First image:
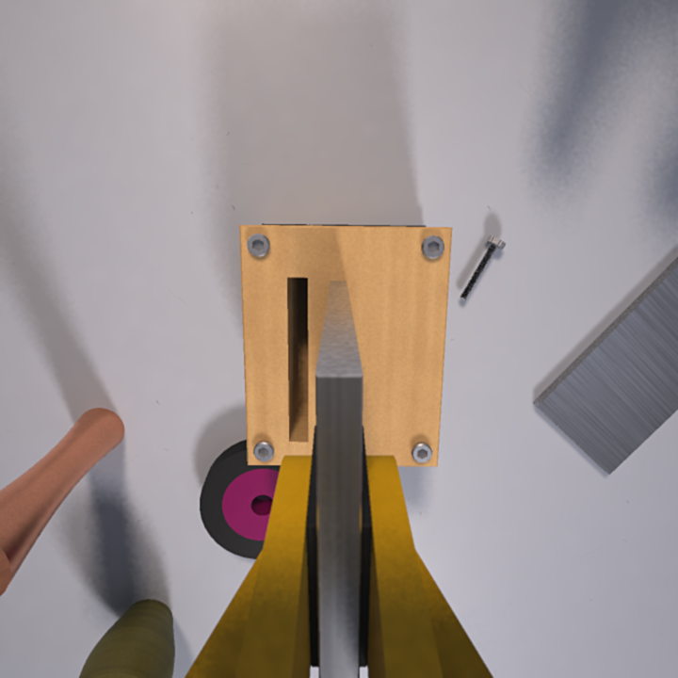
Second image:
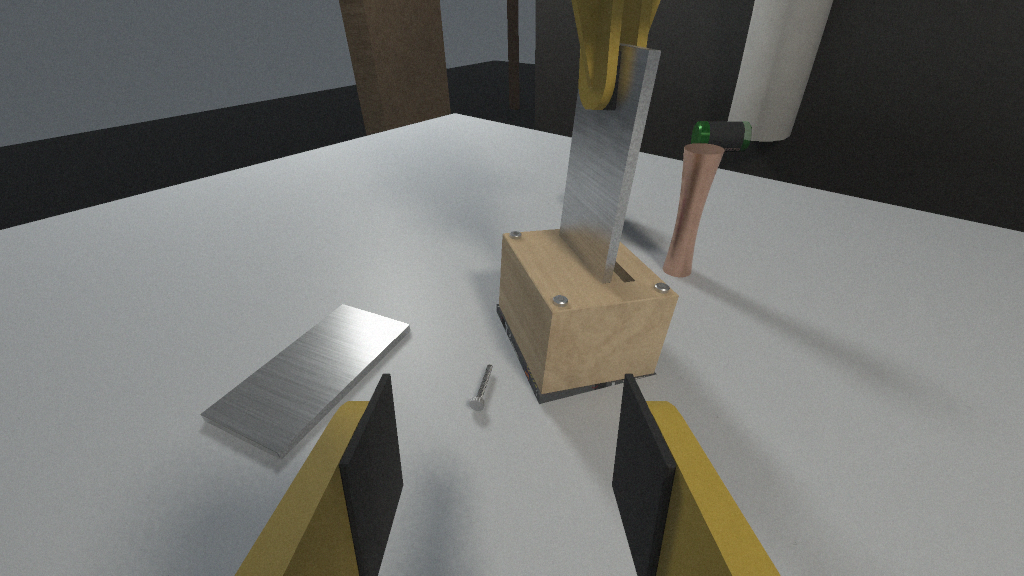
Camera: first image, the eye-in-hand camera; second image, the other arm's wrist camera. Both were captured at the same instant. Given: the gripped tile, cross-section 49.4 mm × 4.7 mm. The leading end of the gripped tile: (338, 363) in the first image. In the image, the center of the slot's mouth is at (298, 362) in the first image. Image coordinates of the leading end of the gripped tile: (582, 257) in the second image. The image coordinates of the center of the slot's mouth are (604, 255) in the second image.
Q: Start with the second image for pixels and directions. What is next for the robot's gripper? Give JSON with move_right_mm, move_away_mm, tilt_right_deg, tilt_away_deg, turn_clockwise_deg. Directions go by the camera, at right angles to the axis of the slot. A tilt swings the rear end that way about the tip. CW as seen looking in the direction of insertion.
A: {"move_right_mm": 10.4, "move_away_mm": 6.1, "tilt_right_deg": 0, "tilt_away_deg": 0, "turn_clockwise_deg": 1}
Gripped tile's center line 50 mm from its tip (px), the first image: (338, 432)
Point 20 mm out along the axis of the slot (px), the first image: (291, 383)
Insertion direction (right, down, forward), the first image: [0.00, -0.22, 0.98]
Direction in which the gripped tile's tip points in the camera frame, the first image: [0.00, -0.22, 0.98]
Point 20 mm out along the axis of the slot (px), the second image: (611, 218)
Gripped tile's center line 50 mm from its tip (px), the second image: (599, 155)
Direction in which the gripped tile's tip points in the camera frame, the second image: [-0.05, 0.83, 0.55]
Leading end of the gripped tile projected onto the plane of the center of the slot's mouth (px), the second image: (582, 257)
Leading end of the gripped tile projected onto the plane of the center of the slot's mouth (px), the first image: (338, 363)
